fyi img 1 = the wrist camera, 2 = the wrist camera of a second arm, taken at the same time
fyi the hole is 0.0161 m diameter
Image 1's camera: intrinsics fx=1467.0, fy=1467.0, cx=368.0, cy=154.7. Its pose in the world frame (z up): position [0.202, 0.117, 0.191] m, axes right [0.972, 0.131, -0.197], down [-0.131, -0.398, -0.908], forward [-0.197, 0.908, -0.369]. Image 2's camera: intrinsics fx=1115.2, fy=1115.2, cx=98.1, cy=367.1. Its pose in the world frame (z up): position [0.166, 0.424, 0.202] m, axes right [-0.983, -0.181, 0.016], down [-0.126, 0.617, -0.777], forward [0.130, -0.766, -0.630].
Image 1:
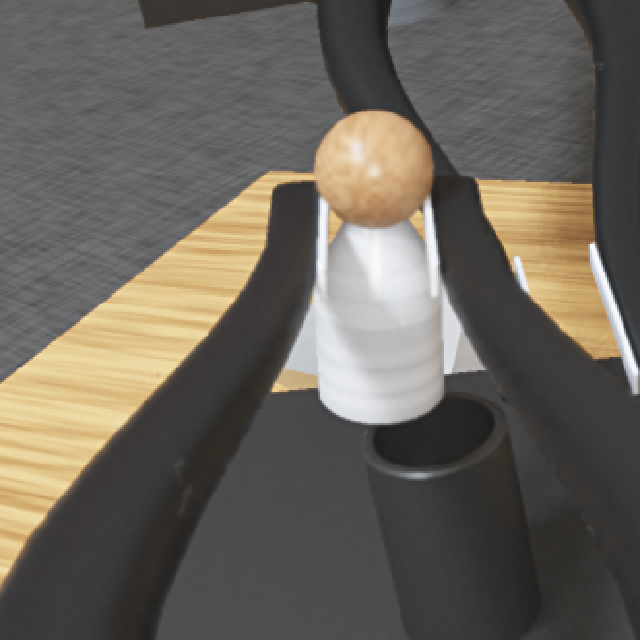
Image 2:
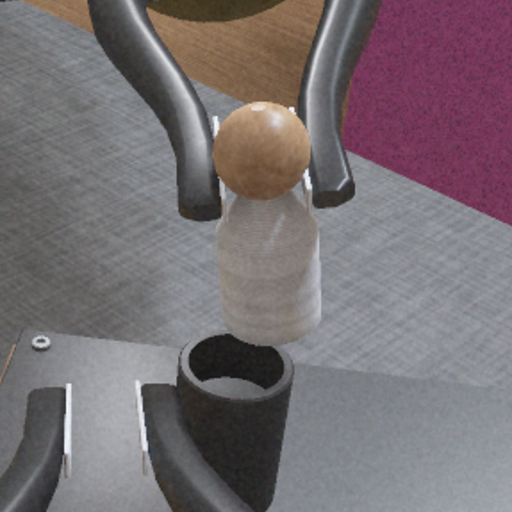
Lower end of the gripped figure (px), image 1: (382, 392)
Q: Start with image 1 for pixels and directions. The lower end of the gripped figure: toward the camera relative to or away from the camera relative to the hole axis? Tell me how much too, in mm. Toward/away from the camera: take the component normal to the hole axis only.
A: Toward, 1.6 mm
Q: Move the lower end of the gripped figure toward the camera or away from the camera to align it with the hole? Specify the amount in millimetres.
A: Away, 1.6 mm
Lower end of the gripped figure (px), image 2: (272, 317)
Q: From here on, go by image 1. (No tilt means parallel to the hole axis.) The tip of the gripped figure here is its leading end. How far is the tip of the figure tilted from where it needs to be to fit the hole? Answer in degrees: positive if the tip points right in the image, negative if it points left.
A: -9.4°
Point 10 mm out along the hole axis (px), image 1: (419, 364)
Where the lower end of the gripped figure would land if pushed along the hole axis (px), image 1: (394, 446)
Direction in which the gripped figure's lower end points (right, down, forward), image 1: [0.03, 0.93, 0.37]
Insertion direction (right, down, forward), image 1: [0.20, 0.91, 0.37]
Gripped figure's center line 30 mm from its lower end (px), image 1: (374, 174)
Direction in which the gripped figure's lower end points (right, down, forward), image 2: [0.15, 0.77, 0.62]
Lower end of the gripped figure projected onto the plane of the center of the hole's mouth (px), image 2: (266, 356)
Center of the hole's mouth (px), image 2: (236, 362)
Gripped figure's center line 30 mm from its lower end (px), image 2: (261, 155)
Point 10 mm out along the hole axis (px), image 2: (242, 314)
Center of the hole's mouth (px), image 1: (433, 430)
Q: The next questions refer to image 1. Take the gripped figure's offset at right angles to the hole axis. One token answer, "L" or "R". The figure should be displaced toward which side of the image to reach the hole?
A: R
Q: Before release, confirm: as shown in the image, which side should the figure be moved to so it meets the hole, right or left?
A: Right
